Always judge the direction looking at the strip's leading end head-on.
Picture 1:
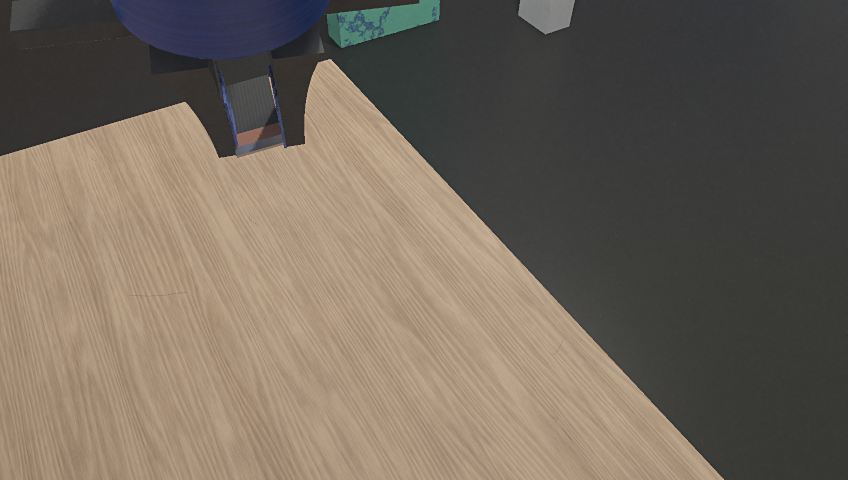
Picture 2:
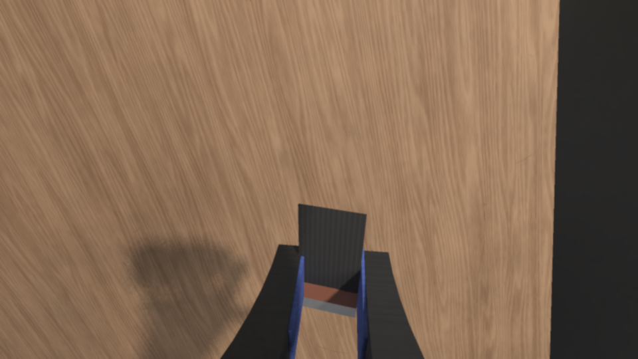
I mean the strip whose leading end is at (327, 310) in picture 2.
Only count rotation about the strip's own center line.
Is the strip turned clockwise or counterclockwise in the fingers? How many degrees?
Counterclockwise, 9 degrees
